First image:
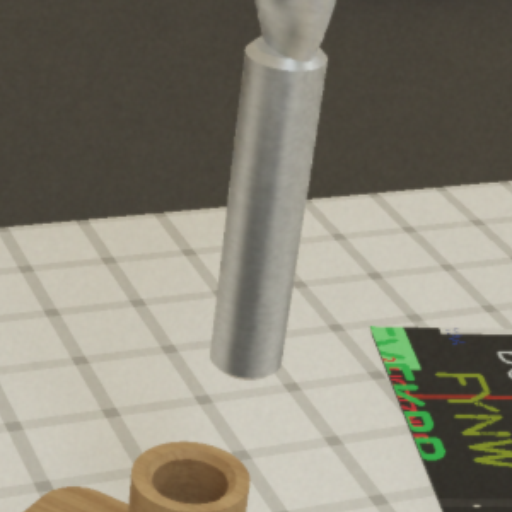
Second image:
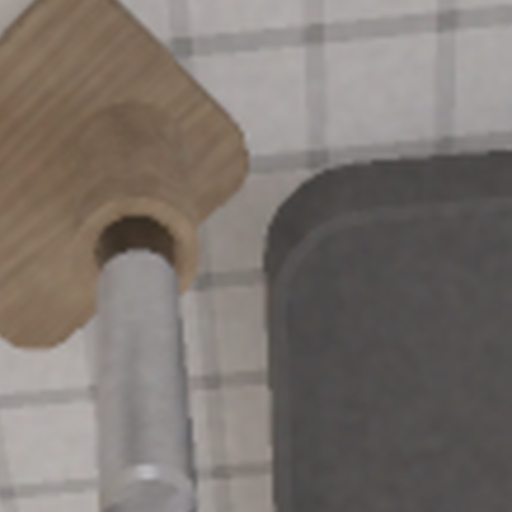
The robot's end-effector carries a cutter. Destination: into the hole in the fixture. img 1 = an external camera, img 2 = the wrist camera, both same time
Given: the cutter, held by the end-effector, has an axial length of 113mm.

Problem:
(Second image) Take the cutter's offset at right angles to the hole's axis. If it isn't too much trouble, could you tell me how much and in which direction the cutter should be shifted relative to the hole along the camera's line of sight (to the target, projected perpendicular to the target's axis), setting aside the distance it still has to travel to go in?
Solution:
6.8 mm away from the camera
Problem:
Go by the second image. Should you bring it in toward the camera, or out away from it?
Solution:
Out away from it
